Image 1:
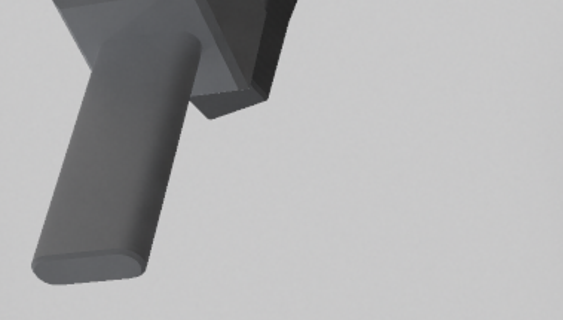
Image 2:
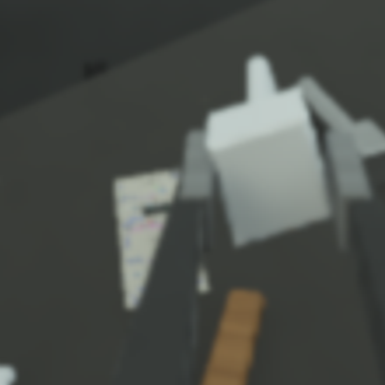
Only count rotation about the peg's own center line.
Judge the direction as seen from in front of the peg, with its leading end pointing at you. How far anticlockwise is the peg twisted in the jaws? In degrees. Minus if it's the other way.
-16.8
